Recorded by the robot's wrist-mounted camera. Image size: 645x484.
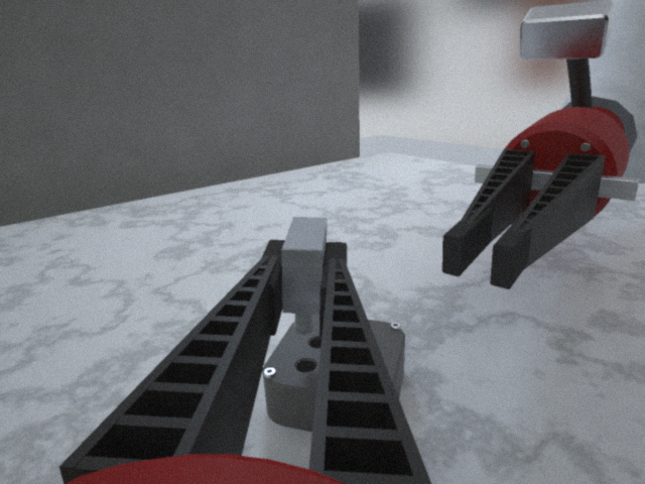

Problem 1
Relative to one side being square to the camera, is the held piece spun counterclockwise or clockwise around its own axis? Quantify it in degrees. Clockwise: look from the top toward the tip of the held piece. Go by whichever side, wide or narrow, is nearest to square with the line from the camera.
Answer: clockwise, 5 degrees

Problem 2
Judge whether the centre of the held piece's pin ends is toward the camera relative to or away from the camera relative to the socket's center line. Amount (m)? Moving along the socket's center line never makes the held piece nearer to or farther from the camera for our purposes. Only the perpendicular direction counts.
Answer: toward, 0.0013 m

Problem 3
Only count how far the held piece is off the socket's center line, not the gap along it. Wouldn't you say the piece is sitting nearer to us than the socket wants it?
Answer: Yes

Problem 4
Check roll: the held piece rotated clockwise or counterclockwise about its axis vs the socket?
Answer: counterclockwise

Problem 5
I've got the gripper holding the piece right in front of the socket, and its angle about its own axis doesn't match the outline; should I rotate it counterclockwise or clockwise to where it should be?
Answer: Rotate it 14° clockwise.
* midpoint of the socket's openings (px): (312, 352)
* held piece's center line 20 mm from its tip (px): (306, 278)
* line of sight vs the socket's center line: 54 degrees
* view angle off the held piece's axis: 58 degrees
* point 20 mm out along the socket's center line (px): (310, 314)
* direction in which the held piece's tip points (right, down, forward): [-0.02, 0.93, 0.38]
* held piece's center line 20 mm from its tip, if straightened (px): (303, 277)
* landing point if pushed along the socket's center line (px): (308, 354)
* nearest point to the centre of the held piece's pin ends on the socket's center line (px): (310, 317)
